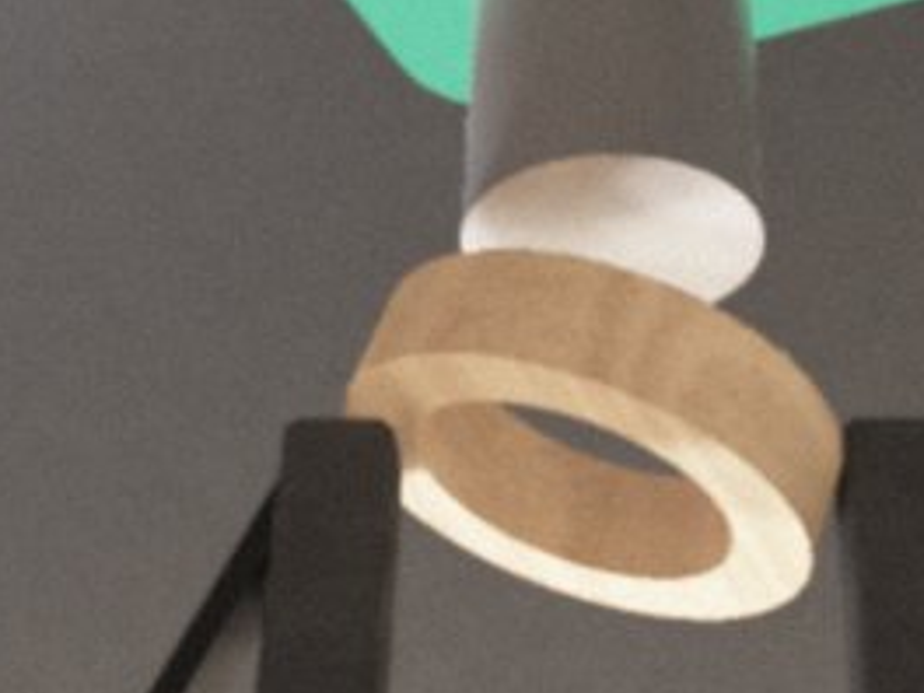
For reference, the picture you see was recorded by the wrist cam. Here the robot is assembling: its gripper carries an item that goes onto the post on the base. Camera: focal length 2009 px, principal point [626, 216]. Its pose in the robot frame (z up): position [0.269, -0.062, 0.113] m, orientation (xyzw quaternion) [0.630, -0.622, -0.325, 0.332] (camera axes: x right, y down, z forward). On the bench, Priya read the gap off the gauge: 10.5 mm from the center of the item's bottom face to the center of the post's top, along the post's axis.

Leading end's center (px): [613, 390]
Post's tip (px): [612, 244]
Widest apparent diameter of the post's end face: 300 px
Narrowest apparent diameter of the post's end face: 167 px
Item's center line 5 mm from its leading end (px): [583, 466]
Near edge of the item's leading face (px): [612, 261]
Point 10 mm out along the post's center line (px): [612, 391]
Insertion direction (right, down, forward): [0.00, -0.82, 0.57]
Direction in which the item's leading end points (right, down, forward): [0.32, -0.78, 0.53]
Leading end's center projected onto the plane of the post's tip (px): [613, 234]
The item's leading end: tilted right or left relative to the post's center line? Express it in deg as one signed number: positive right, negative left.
18.8
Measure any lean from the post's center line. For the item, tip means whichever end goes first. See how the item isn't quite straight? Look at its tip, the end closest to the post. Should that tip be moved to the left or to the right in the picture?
Left
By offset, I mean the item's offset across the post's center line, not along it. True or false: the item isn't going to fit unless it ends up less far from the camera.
False
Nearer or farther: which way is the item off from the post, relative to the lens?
Nearer
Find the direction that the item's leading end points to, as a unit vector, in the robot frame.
[0.01, -0.32, -0.95]
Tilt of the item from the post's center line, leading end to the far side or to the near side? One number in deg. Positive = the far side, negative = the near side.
-0.6
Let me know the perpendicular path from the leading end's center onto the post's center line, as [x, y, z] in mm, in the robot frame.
[-1.0, 0.0, 0.0]
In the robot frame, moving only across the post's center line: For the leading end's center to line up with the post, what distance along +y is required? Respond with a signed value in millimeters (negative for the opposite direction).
0
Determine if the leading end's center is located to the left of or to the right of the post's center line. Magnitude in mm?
0 mm
